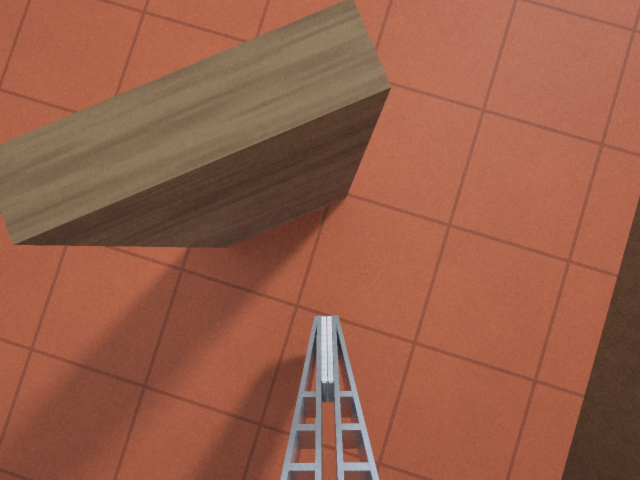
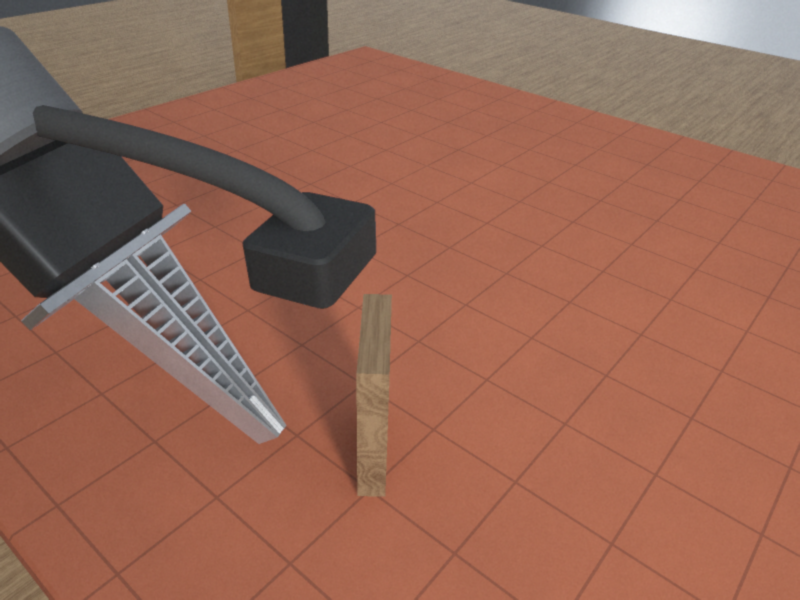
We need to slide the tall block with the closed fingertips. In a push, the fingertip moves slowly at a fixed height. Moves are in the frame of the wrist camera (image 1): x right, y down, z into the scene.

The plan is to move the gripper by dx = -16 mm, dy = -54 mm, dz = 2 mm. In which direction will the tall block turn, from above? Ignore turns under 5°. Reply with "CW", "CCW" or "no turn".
CCW

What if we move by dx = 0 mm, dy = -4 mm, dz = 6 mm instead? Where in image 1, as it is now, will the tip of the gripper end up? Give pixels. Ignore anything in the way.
(326, 314)

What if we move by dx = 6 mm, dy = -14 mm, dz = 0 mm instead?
(340, 293)
